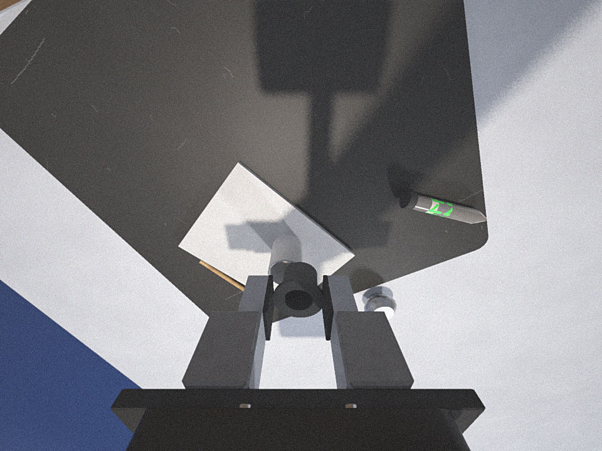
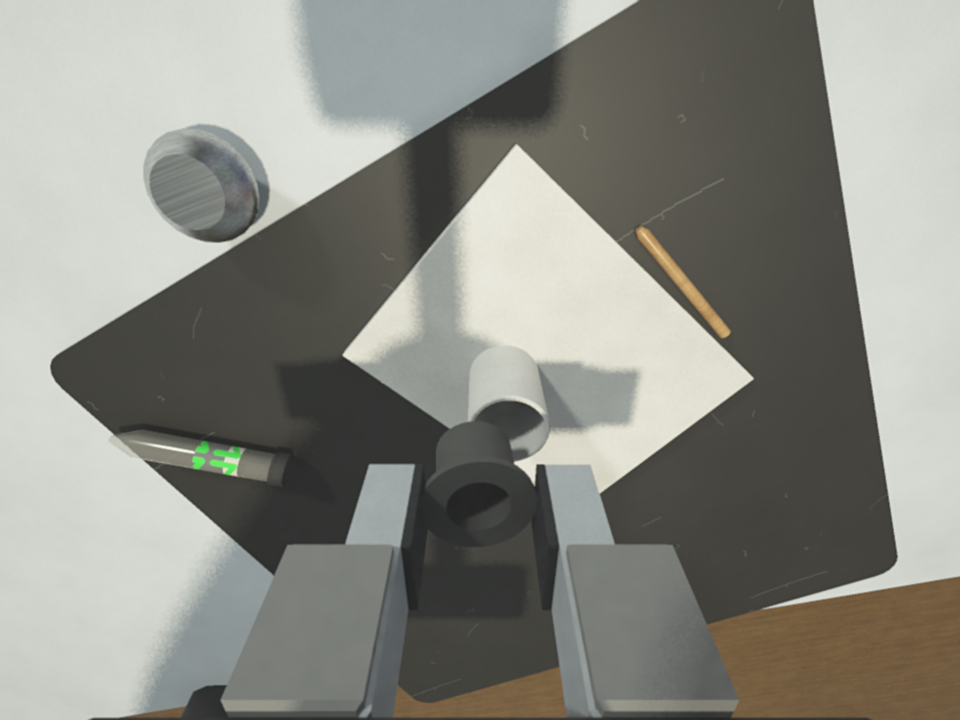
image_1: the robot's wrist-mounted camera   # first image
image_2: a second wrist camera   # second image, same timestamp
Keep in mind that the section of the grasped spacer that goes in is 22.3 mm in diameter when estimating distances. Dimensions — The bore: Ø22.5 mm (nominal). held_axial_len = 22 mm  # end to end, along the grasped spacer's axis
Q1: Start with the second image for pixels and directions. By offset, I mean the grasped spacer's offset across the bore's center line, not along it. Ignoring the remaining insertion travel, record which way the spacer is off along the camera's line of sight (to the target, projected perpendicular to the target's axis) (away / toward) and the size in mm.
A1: Away, 3.2 mm
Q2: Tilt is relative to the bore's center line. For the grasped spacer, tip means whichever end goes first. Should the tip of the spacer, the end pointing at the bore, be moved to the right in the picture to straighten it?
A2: Yes
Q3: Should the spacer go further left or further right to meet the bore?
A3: right
